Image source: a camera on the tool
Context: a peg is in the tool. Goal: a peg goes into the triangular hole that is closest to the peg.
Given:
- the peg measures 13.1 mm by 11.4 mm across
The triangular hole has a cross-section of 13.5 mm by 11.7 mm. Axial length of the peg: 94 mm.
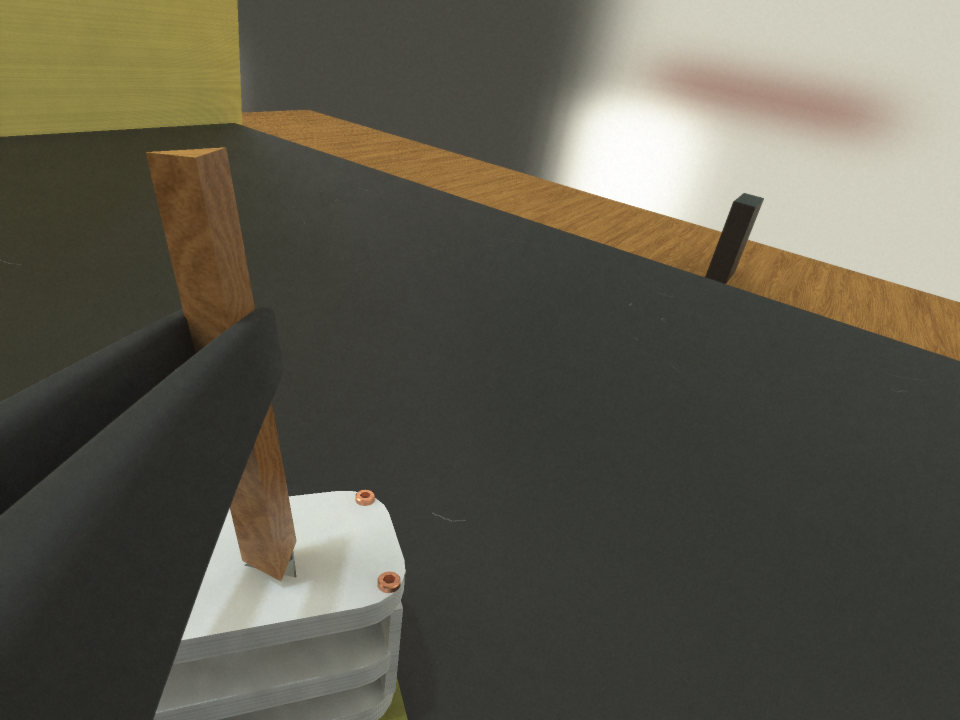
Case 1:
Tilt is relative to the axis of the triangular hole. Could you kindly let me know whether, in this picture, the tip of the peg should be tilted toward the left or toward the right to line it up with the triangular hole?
The tip should be tilted toward the left.
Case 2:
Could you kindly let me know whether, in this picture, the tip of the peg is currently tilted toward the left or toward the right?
The tip is tilted toward the right.
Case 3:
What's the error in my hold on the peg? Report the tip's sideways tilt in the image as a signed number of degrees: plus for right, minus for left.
7°
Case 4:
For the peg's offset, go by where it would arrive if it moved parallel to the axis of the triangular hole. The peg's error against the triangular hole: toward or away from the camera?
Toward
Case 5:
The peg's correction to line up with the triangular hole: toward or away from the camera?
Away
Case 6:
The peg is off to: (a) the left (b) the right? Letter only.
a
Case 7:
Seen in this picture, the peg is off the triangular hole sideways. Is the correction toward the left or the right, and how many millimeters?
Toward the right, 1.0 mm
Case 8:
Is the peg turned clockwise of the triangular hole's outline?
Yes.
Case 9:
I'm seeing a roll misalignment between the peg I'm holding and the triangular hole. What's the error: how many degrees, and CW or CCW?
20° CW
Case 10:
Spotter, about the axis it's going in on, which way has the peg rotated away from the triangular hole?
Clockwise
